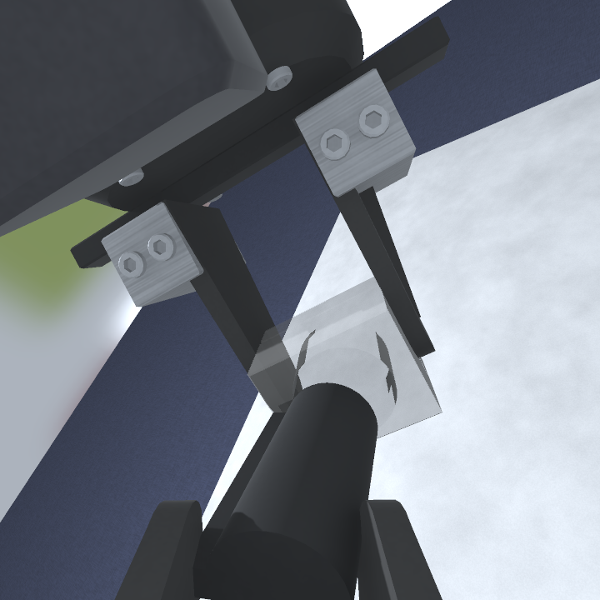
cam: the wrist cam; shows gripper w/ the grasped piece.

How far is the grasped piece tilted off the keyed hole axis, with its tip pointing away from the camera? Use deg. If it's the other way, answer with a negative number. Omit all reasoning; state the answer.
3
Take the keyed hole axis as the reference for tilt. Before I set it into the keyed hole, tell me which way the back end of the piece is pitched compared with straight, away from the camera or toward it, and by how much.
Toward the camera by 3°
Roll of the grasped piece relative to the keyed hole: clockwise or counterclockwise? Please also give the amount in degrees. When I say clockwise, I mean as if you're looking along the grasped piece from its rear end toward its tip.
Clockwise, 22°
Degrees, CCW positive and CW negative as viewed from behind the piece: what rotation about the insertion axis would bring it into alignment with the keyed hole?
22°
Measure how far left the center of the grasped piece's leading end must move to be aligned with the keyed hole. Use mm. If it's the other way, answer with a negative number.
-2.4
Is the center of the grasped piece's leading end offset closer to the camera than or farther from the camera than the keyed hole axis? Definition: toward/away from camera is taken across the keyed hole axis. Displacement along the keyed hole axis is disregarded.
Farther
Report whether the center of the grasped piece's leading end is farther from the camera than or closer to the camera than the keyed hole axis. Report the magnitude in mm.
Farther, 5.6 mm
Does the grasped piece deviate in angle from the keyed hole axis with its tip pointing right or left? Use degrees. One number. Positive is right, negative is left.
9
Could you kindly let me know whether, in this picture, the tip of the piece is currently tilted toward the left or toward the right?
The tip is tilted toward the right.
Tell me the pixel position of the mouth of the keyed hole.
[344, 394]
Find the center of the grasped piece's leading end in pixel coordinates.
[331, 424]
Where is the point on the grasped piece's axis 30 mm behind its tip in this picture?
[293, 542]
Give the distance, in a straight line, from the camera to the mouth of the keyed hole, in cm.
9.0 cm
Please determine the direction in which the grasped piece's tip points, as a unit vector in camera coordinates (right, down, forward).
[0.25, -0.27, 0.93]
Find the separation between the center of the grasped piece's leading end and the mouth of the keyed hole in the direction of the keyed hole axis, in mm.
2.1 mm
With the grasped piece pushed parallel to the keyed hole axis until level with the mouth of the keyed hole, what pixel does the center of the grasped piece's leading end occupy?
[331, 418]
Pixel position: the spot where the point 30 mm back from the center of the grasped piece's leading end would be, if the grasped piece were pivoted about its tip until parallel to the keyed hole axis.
[326, 556]
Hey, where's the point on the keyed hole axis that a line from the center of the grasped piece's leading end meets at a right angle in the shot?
[344, 400]
